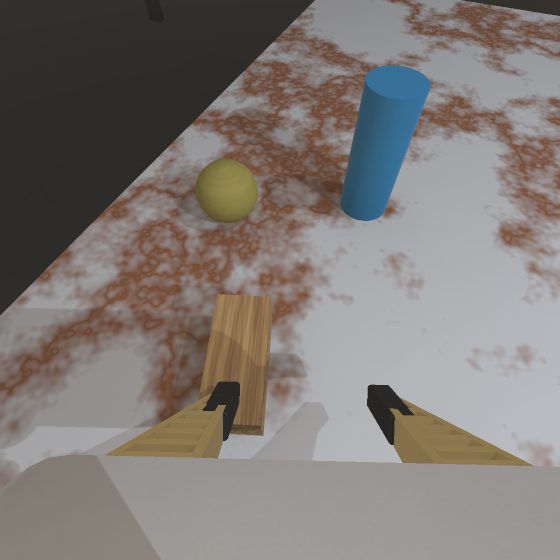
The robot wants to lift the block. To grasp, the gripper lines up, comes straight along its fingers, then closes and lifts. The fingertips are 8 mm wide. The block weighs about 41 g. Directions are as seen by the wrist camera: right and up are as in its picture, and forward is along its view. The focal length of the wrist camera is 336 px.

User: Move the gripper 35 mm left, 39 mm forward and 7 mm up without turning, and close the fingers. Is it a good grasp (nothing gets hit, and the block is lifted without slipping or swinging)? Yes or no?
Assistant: Yes

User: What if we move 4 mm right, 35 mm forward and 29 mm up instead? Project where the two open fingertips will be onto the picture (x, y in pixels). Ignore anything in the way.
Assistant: (253, 320) and (357, 322)

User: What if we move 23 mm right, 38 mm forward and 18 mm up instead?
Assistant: (287, 339) and (389, 341)

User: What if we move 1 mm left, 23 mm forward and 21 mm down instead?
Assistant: (243, 416) and (353, 419)
